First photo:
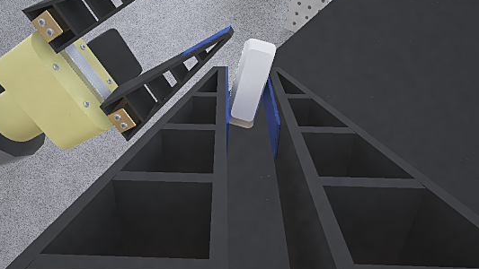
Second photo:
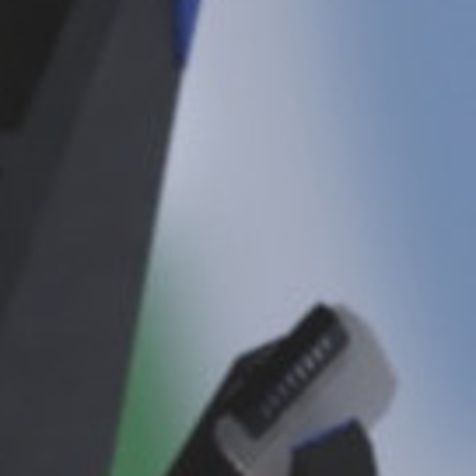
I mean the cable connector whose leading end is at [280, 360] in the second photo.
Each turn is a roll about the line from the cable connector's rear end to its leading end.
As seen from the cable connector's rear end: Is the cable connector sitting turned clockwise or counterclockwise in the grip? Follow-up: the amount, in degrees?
clockwise, 14°
